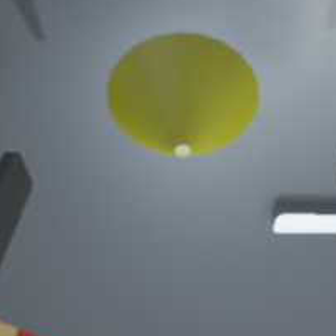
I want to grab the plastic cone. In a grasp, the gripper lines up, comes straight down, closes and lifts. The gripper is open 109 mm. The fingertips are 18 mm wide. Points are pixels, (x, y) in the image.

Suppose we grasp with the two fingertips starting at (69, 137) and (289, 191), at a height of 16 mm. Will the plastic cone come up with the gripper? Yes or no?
No
